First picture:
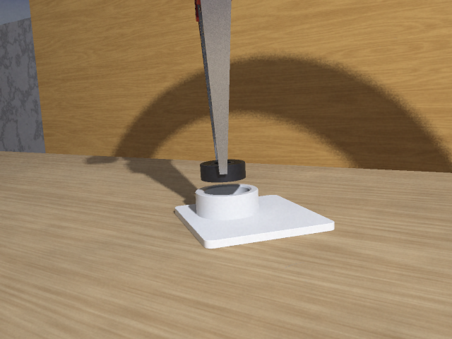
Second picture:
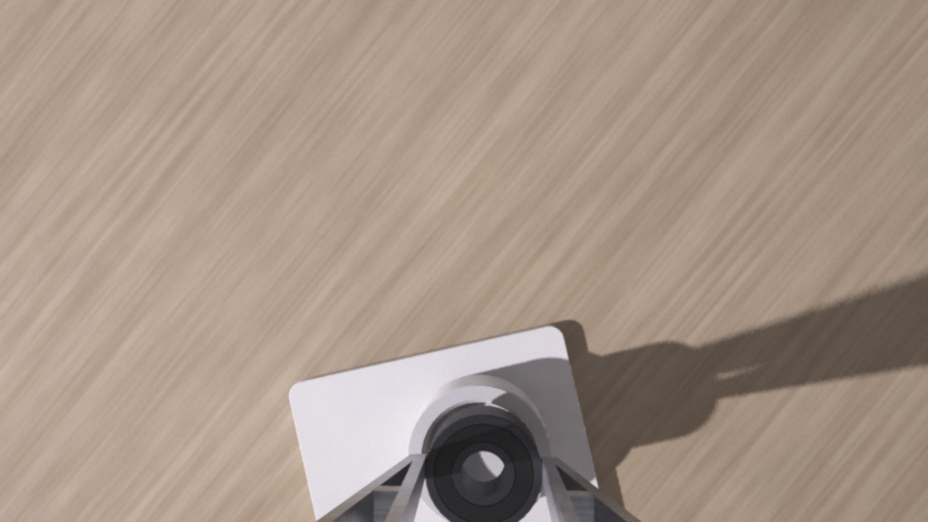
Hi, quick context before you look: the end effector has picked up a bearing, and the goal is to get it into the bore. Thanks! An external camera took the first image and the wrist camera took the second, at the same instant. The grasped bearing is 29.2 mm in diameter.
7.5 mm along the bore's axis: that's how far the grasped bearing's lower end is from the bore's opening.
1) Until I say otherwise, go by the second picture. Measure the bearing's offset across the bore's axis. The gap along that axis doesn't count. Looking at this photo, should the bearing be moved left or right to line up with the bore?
It should be moved left.
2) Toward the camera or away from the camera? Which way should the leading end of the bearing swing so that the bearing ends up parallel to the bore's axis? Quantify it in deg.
0°
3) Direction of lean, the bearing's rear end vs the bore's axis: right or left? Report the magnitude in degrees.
0°
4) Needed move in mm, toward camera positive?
-1.7 mm
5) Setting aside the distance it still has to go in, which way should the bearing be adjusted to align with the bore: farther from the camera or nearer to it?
Farther
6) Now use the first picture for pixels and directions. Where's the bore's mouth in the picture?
(226,189)
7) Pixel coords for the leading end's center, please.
(223,178)
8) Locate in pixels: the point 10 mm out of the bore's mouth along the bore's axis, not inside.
(225,174)
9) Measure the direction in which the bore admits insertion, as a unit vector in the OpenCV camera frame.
[0.05, 0.99, 0.15]
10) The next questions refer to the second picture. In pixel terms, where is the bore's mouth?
(478,457)
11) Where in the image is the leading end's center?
(483,460)
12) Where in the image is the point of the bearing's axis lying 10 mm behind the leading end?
(483,473)
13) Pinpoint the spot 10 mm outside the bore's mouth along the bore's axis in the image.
(478,470)
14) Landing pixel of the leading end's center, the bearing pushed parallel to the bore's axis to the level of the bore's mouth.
(483,451)
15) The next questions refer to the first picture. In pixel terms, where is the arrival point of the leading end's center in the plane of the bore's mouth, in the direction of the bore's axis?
(223,189)
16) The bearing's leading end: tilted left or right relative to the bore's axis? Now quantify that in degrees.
0°
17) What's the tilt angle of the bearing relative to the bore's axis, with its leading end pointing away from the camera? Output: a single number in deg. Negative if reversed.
1
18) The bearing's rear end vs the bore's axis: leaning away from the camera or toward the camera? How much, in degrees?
1° toward
